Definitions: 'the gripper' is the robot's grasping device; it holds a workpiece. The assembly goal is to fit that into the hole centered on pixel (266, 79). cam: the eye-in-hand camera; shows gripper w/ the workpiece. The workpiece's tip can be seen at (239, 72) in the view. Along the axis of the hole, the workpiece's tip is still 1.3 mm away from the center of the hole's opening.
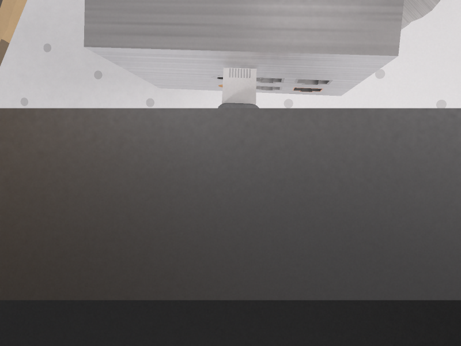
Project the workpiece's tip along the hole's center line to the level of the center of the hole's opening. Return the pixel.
(240, 68)

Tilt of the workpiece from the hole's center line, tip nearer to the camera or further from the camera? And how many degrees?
Further, 19 degrees

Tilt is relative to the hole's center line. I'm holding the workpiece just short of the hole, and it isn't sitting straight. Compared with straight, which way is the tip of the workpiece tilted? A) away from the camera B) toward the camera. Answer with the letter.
A

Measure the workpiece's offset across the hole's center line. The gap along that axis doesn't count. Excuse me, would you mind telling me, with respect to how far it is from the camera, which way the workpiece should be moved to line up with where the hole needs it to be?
Farther from the camera

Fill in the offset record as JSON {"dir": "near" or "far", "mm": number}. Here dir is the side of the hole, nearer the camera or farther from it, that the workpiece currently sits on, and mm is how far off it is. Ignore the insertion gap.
{"dir": "near", "mm": 16.7}

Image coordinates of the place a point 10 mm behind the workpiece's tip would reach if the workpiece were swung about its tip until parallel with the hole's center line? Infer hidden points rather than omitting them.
(238, 100)

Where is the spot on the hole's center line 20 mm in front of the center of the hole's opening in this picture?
(263, 129)

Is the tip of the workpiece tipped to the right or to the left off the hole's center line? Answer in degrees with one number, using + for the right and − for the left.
-2

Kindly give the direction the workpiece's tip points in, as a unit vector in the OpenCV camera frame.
[0.04, -0.97, 0.24]
